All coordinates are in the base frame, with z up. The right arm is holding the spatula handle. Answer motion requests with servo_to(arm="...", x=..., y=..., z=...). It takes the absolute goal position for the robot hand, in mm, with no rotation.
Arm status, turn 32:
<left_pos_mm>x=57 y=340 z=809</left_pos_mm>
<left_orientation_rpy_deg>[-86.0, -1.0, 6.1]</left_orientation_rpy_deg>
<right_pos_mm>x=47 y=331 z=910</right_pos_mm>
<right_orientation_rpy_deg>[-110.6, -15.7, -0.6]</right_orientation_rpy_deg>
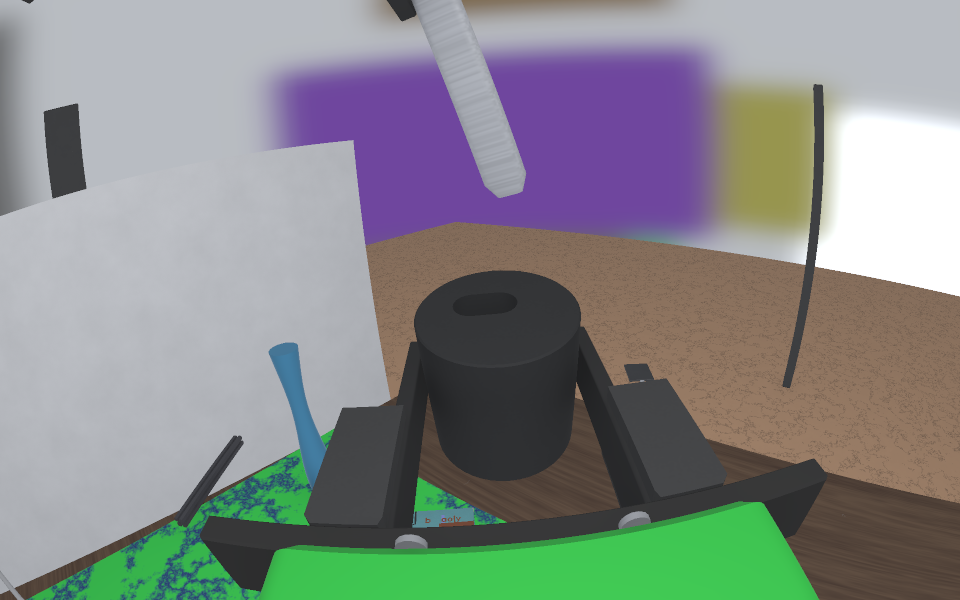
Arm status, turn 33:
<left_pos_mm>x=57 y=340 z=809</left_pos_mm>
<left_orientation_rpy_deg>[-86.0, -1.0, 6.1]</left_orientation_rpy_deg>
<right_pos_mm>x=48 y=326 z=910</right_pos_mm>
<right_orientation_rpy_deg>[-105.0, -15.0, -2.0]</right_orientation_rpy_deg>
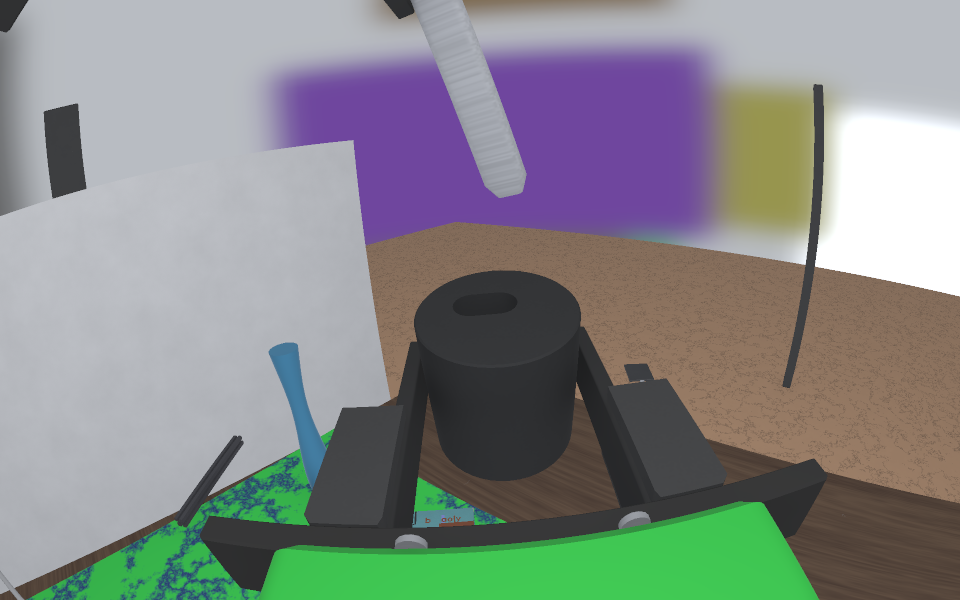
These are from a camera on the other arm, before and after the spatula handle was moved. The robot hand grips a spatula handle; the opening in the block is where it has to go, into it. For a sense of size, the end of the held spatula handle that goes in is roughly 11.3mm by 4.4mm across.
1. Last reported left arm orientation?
[-86.0, -1.0, 6.1]
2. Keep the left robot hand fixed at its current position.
servo_to(arm="left", x=57, y=340, z=809)
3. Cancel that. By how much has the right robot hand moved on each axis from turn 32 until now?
x=1 y=-5 z=0
